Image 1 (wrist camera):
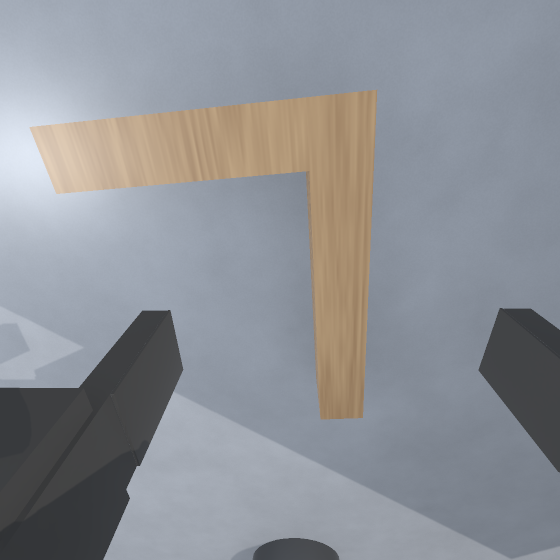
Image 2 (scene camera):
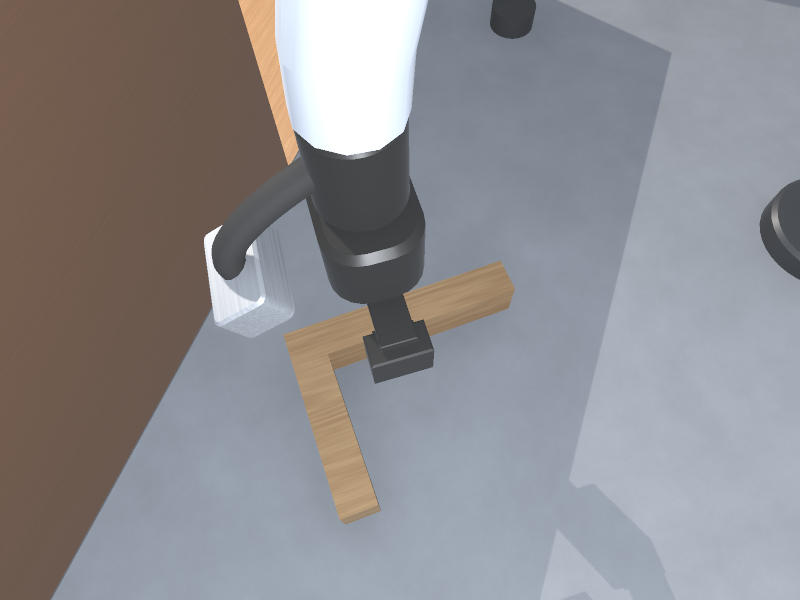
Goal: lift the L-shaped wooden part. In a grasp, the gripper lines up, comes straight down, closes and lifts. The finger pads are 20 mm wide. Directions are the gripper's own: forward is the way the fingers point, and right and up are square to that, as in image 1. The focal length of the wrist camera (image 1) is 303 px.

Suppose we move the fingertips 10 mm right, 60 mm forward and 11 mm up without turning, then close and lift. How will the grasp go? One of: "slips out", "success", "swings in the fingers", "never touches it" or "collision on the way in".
success

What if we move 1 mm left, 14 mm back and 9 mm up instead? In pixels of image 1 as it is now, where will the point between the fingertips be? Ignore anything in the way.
[332, 349]

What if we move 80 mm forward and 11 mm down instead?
[310, 263]

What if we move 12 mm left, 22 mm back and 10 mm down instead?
[283, 439]

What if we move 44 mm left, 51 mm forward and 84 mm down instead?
[231, 406]

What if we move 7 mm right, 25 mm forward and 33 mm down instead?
[337, 368]

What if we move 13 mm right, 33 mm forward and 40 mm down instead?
[346, 367]

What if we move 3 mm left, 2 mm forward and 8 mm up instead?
[320, 311]
